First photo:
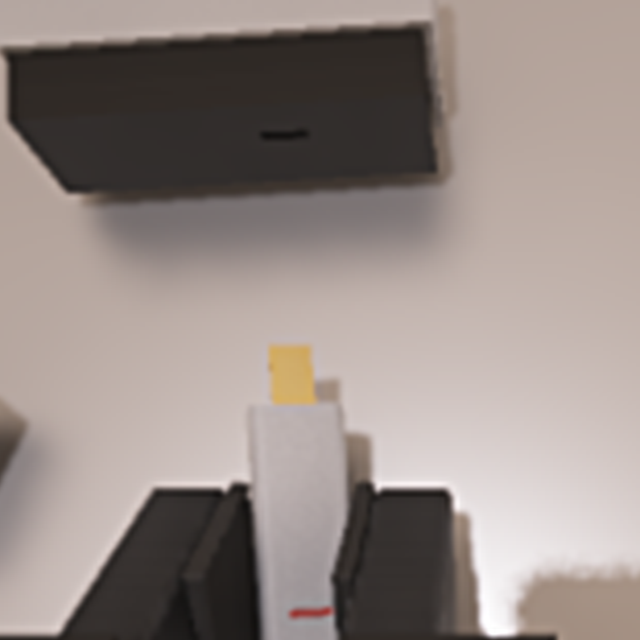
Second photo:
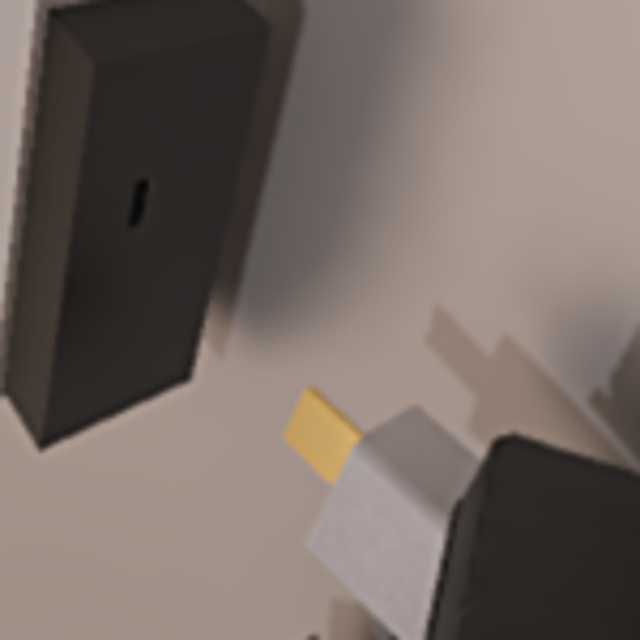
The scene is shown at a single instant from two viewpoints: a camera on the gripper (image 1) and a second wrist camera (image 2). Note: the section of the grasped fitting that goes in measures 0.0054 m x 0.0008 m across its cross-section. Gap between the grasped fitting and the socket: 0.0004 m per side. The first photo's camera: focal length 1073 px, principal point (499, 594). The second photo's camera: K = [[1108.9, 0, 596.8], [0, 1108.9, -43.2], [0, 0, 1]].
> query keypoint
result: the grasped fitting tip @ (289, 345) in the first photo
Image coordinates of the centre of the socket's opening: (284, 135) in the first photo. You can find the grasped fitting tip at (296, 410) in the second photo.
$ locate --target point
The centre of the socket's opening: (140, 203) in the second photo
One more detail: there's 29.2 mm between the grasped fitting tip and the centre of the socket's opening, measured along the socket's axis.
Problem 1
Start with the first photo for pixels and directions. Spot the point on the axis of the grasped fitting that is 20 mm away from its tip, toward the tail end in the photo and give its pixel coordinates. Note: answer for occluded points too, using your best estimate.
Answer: (300, 500)
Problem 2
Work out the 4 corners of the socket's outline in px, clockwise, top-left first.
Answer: (259, 133), (306, 131), (309, 137), (262, 140)
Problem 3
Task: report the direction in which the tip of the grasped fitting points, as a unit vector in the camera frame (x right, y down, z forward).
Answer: [-0.07, -1.00, 0.00]
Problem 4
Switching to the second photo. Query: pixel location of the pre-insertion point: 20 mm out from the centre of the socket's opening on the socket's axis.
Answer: (245, 337)
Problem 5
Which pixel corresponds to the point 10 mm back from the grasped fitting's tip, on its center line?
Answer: (376, 485)
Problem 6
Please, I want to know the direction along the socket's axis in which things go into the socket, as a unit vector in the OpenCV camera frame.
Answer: [-0.70, -0.51, 0.50]
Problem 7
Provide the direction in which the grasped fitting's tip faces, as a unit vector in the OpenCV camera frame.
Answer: [-0.79, -0.48, 0.39]
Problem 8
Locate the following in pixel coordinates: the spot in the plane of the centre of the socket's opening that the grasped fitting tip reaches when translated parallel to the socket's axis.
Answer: (135, 205)
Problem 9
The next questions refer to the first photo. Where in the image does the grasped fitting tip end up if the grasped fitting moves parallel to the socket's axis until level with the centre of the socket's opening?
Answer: (283, 133)
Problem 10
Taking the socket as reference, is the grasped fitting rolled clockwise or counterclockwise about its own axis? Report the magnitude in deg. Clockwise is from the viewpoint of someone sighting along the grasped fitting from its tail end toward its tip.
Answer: 16° clockwise
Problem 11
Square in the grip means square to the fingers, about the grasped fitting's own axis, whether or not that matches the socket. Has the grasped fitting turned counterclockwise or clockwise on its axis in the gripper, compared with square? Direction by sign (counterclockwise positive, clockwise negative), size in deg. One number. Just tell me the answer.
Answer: -16
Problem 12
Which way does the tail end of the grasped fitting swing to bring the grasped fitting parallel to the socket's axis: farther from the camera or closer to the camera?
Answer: closer
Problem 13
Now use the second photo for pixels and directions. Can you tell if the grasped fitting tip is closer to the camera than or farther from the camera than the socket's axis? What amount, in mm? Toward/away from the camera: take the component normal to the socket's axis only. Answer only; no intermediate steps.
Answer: 0.3 mm closer
